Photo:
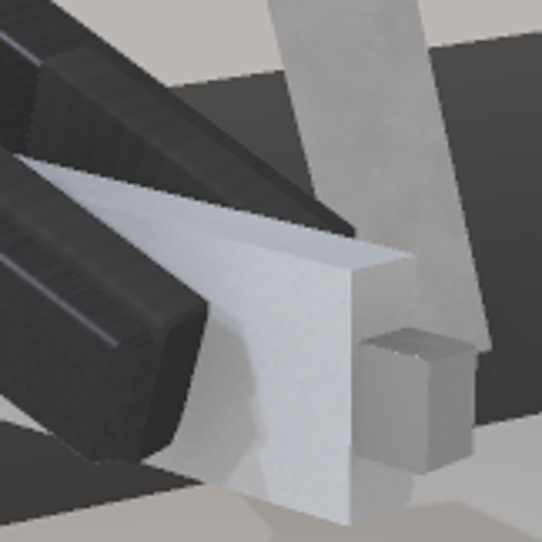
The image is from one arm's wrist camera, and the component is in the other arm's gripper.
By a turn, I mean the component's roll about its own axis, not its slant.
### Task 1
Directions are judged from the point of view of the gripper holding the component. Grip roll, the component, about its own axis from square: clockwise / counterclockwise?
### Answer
counterclockwise
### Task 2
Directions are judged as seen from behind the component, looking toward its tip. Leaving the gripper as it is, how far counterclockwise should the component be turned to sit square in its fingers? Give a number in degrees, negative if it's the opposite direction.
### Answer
-12
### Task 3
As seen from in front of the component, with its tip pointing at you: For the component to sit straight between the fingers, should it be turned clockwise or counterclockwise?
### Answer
counterclockwise
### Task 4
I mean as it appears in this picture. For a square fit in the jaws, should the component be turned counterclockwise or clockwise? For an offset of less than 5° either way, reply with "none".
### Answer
counterclockwise
